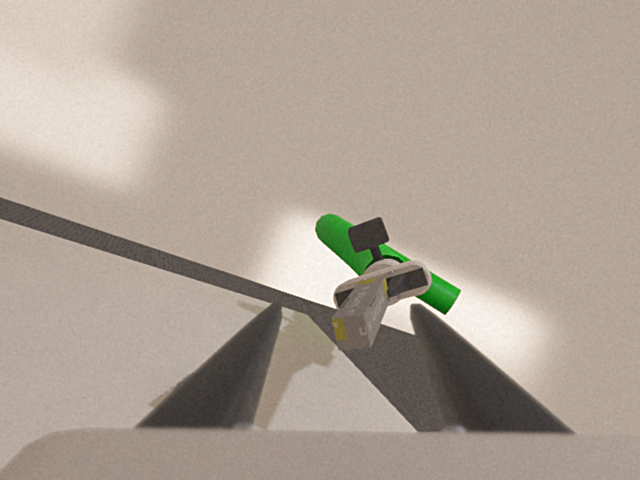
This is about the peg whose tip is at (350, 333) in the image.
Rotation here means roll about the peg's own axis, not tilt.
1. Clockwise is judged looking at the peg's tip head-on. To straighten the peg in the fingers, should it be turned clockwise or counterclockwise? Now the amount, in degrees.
7° counterclockwise

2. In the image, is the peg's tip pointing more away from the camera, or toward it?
Toward

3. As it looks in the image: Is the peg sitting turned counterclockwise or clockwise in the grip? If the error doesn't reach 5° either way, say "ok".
Clockwise
